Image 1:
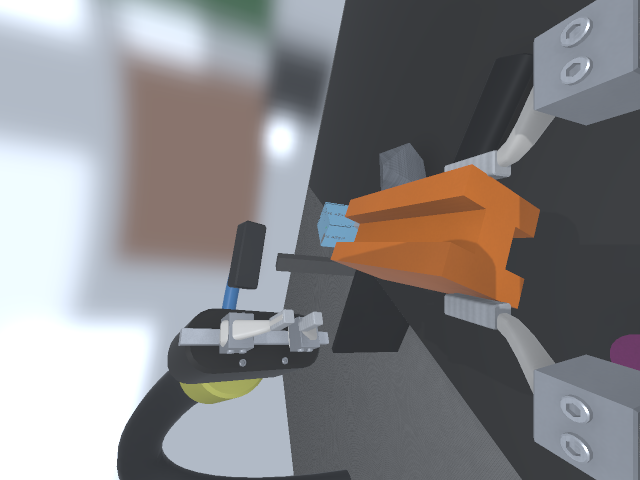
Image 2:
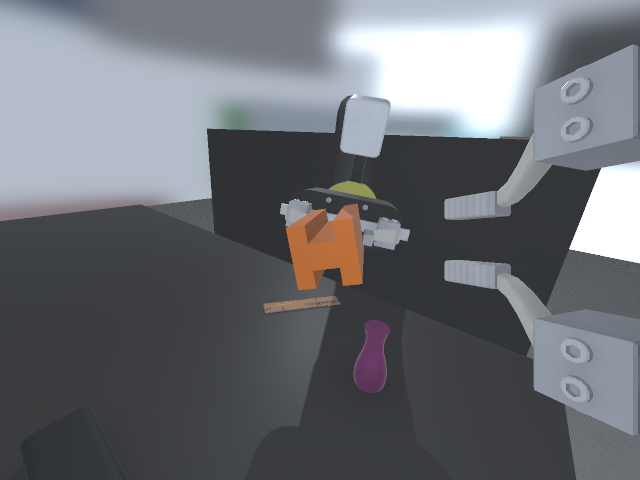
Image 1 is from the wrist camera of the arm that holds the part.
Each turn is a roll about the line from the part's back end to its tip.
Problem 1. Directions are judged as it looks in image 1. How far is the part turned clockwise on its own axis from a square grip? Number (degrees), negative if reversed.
20
